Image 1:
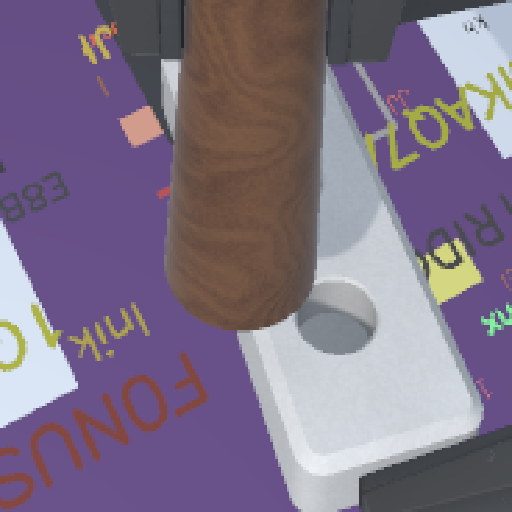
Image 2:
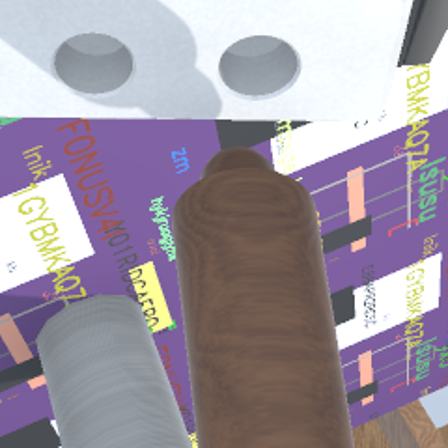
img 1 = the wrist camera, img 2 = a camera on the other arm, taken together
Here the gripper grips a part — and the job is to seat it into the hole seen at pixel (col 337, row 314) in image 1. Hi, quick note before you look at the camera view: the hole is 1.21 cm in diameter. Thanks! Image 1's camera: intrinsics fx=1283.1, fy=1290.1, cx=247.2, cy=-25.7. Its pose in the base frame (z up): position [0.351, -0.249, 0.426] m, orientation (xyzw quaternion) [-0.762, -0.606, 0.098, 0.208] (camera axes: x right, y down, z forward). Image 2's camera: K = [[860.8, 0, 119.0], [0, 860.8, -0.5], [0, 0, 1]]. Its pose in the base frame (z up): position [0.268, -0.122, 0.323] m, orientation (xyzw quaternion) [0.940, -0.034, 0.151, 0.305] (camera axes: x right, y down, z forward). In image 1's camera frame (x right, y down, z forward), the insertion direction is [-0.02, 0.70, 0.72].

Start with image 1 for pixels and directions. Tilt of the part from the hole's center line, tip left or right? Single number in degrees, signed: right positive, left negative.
-1

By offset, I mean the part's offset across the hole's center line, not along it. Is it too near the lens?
Yes

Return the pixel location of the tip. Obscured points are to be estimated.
(238, 299)

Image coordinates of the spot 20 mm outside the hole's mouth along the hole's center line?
(346, 240)

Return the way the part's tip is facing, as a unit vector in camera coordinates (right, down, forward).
[-0.04, 0.69, 0.72]

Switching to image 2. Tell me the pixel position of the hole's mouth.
(258, 68)

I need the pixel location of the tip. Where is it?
(236, 168)

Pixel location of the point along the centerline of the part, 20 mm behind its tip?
(251, 275)

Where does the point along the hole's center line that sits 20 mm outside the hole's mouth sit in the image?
(275, 165)

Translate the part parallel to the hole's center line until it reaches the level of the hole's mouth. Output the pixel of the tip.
(232, 137)

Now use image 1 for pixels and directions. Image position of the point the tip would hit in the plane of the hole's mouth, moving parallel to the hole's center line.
(237, 323)
